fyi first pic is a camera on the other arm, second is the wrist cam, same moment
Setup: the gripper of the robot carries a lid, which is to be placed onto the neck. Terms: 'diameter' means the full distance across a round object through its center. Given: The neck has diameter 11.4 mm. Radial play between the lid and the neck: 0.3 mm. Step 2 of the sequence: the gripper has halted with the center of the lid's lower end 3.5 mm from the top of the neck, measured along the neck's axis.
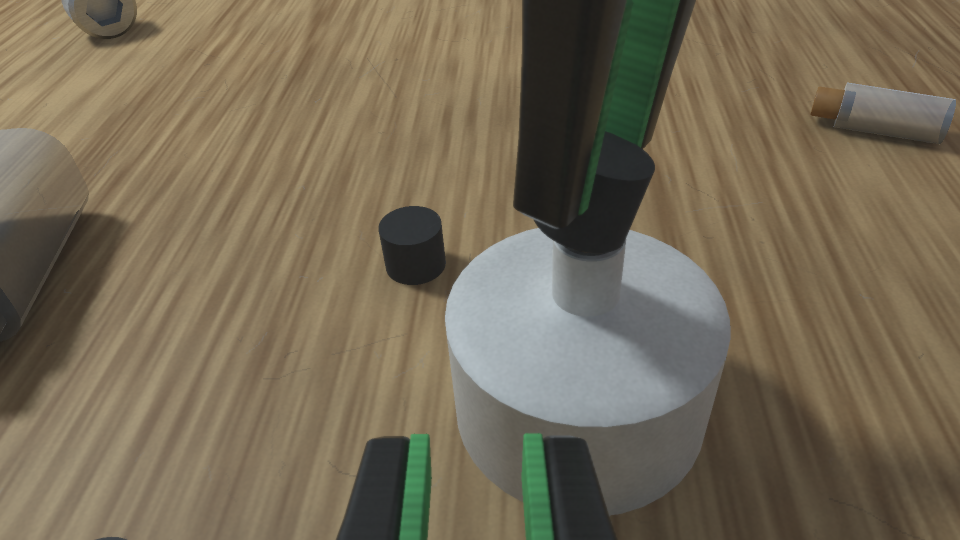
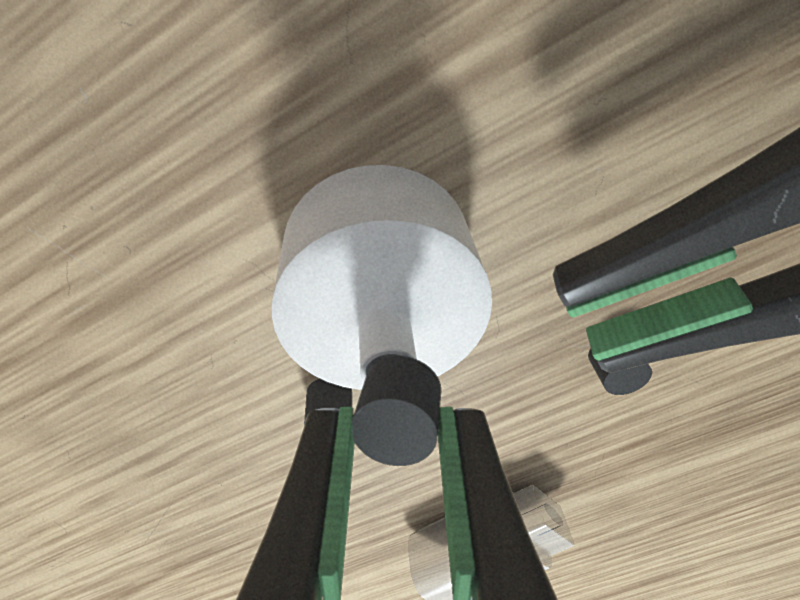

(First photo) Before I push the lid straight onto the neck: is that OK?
Not yet. Swing the lid's tail end 15 degrees to the left and 7 degrees nearer to the camera, pivoting on its leading end. Shift the lid 2 mm to the right and 2 mm further from the camera. Then push it straight on.
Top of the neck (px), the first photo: (589, 236)
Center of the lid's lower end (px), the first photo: (578, 225)
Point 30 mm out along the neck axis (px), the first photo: (601, 54)
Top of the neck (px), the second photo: (389, 371)
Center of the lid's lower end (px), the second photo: (402, 387)
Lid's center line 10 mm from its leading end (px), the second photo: (395, 423)
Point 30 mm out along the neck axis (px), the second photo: (404, 522)
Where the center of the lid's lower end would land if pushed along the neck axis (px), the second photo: (401, 373)
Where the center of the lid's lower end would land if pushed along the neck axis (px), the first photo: (577, 242)
